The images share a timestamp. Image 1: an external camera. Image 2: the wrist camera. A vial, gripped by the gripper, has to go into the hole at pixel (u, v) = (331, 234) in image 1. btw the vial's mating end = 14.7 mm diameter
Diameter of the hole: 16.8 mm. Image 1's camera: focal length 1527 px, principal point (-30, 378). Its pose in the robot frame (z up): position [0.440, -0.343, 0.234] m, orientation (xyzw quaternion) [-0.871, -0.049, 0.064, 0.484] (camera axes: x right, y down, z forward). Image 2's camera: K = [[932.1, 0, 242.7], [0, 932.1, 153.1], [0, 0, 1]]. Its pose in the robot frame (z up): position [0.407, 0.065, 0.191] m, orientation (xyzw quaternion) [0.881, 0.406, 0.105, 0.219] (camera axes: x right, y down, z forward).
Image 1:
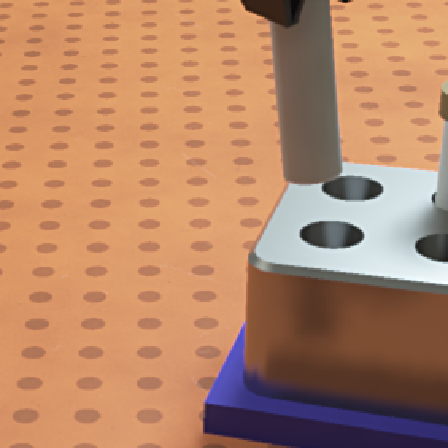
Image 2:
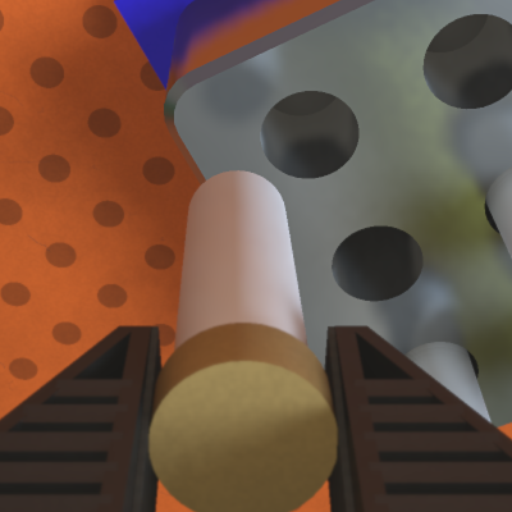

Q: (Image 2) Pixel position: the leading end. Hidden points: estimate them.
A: (236, 214)

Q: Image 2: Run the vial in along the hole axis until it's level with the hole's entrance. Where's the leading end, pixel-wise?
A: (236, 147)

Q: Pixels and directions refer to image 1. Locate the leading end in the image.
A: (313, 176)

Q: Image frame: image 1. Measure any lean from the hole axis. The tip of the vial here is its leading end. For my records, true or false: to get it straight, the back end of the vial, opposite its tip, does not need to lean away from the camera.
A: True

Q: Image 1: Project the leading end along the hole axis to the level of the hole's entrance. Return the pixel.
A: (308, 253)

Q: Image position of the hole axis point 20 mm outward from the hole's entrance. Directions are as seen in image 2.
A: (319, 195)

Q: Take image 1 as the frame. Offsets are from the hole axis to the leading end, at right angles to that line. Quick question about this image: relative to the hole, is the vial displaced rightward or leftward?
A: It's displaced leftward.

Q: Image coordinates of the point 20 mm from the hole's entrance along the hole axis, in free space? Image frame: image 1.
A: (336, 164)

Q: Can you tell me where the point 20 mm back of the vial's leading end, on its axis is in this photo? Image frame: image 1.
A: (306, 98)

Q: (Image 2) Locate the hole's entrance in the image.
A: (309, 135)

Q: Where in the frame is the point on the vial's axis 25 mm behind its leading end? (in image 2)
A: (239, 288)

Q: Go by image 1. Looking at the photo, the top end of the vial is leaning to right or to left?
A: left

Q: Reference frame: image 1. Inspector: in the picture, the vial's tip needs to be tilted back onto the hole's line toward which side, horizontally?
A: Left

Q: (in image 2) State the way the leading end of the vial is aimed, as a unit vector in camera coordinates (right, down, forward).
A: [-0.02, -0.31, 0.95]

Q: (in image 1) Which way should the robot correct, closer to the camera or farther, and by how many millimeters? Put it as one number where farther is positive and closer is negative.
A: +11.4 mm
